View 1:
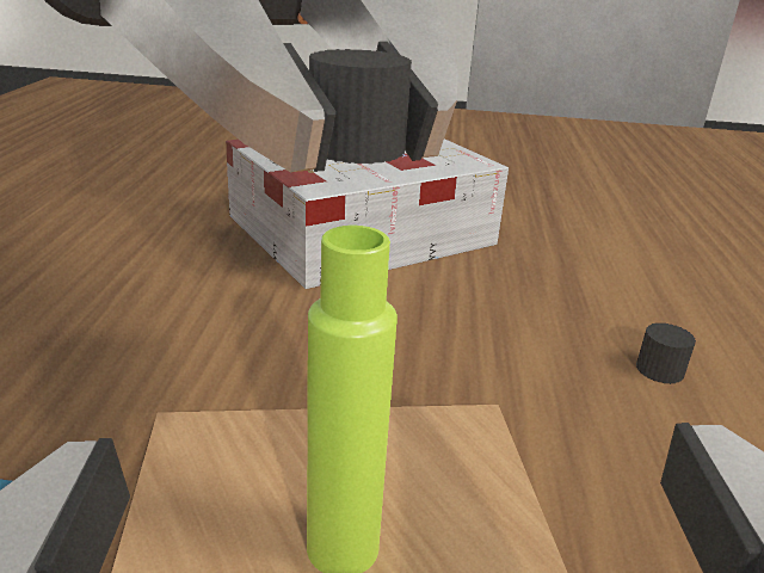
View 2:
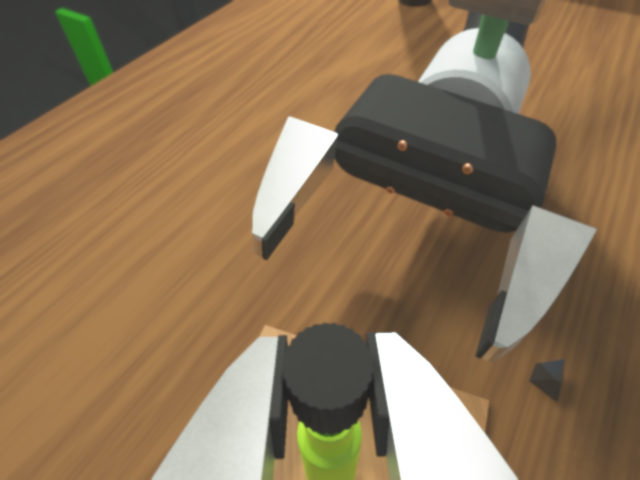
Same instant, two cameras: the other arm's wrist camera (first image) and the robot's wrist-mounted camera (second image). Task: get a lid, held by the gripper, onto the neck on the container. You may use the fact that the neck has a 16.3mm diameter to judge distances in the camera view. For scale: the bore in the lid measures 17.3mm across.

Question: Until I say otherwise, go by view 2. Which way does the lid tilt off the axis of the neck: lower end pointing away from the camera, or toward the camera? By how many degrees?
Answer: 0 degrees

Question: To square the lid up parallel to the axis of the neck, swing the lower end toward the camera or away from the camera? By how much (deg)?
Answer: 0 degrees

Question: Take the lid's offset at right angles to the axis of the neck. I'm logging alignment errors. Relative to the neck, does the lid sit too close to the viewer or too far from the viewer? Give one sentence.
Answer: It sits too close to the viewer.

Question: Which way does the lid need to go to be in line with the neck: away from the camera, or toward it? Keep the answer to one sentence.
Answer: It needs to go away from the camera.

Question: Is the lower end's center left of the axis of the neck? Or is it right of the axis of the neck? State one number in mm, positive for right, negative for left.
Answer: 0.1

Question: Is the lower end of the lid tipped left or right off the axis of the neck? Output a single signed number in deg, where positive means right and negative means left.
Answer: 0

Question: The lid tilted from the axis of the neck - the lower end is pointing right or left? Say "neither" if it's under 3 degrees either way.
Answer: neither
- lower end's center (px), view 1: (357, 148)
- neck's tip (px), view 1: (355, 238)
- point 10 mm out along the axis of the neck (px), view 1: (357, 198)
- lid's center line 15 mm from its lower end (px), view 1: (359, 79)
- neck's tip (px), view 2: (328, 414)
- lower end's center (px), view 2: (328, 393)
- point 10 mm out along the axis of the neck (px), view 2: (328, 403)
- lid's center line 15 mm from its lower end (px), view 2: (328, 370)
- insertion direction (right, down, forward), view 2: [0.03, 0.63, 0.78]
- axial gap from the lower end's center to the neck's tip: 21.4 mm
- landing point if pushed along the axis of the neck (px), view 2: (329, 418)
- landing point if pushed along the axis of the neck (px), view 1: (353, 236)
